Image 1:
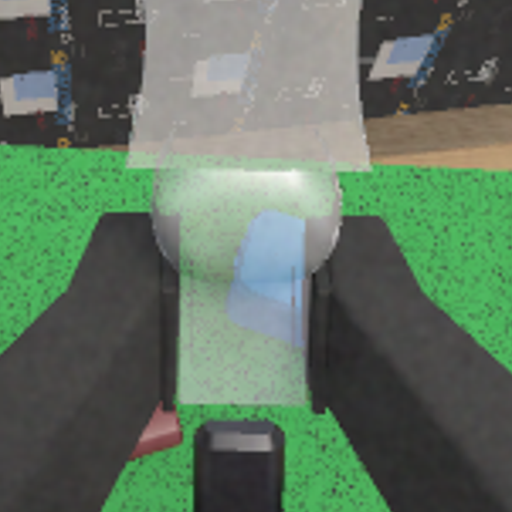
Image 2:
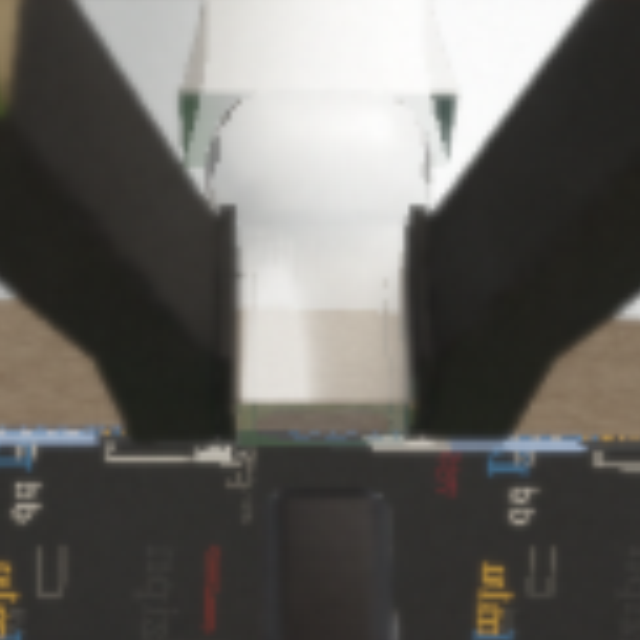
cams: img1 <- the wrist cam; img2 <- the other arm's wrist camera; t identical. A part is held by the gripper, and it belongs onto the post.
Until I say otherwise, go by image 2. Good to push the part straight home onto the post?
Yes. It's lined up and straight, so push it straight on.

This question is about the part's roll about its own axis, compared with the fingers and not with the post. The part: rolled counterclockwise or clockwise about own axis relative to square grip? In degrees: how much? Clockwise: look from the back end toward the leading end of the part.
0 degrees

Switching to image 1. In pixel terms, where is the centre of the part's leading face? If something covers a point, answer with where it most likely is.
(241, 380)

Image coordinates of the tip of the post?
(240, 426)

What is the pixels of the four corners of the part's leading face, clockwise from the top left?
(178, 355), (302, 357), (308, 407), (175, 405)

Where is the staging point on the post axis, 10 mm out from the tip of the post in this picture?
(241, 352)

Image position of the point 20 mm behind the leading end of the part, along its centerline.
(244, 226)

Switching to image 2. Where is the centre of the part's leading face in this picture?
(323, 425)

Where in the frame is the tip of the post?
(324, 494)

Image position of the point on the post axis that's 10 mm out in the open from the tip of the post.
(322, 384)

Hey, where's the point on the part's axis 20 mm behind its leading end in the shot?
(319, 224)

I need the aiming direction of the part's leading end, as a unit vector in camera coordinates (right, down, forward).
[0.01, 0.83, -0.56]

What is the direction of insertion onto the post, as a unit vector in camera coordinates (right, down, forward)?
[0.01, 0.83, -0.56]

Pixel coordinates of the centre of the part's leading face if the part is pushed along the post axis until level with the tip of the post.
(324, 494)

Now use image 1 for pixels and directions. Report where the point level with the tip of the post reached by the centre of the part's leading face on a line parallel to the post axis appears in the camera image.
(240, 426)
